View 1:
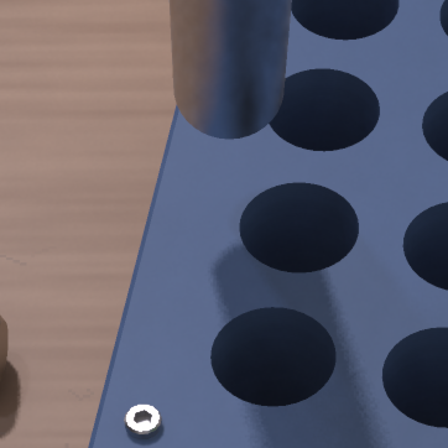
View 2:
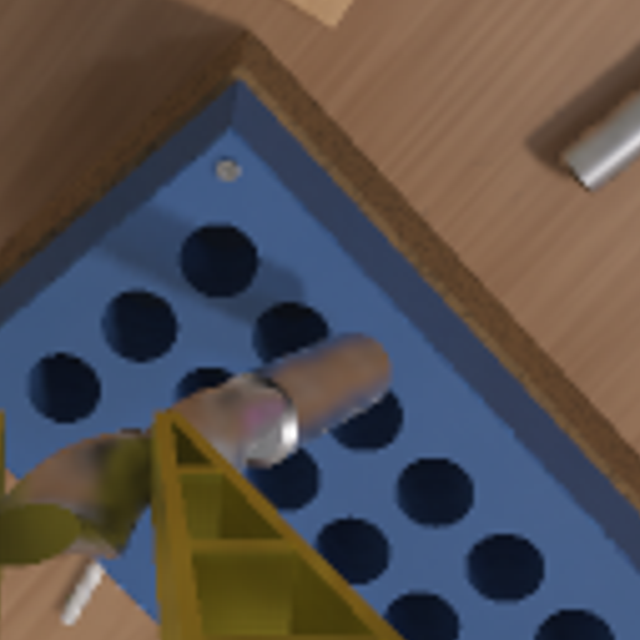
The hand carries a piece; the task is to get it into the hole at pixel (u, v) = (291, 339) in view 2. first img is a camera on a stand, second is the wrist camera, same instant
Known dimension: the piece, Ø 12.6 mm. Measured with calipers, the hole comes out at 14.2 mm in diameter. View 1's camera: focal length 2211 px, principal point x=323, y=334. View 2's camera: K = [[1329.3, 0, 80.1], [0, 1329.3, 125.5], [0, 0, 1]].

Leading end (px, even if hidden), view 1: x=228, y=90
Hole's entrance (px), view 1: x=299, y=226
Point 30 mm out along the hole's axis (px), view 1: x=299, y=43
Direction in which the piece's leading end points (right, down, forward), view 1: [-0.05, 0.25, 0.97]
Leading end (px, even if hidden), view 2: x=356, y=368
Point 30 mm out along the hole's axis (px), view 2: x=290, y=413
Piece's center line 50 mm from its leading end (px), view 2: x=245, y=424
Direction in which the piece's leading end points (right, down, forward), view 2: [0.48, 0.01, 0.88]
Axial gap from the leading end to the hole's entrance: 15 mm
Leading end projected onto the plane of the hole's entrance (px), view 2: x=352, y=332
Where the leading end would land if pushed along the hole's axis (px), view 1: x=231, y=181
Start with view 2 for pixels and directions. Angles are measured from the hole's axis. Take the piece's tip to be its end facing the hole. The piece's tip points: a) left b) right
b
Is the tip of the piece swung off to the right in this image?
Yes.
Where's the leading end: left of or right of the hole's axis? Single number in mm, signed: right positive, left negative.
+11
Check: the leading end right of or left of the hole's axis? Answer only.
Right
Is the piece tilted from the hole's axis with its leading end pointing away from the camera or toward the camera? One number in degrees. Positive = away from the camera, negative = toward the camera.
+15.2
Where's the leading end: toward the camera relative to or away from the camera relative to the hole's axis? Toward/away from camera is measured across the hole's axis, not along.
Toward
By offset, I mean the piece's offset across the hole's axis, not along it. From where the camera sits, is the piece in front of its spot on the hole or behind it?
in front
